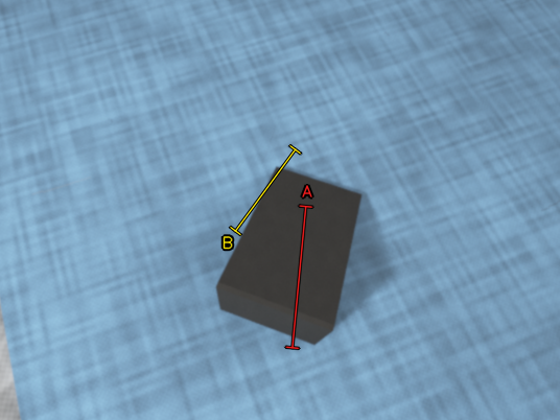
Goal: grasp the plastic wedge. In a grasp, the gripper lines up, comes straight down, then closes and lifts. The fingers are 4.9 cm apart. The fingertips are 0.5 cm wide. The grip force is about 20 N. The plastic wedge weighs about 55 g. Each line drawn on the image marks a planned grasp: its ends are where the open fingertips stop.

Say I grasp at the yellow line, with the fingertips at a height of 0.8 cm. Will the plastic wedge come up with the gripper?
No
